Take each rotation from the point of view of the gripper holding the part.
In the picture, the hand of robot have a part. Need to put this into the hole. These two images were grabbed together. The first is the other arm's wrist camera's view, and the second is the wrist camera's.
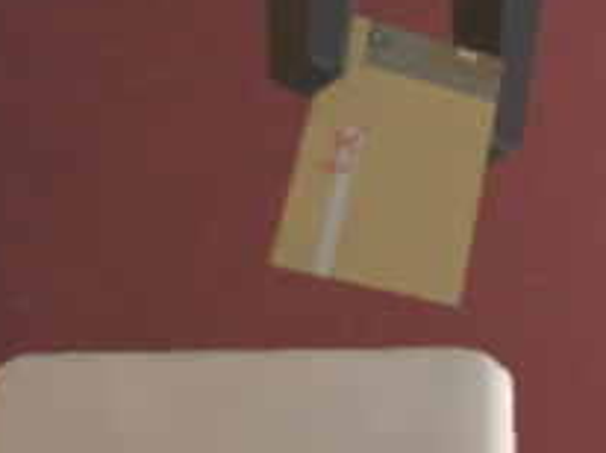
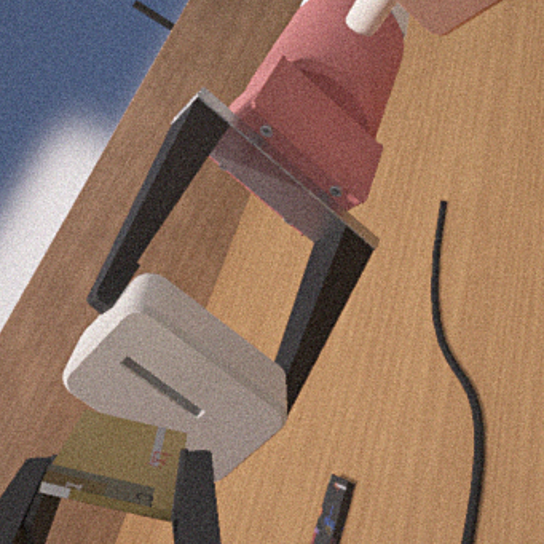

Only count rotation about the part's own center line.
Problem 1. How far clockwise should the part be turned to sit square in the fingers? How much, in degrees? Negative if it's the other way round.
-17
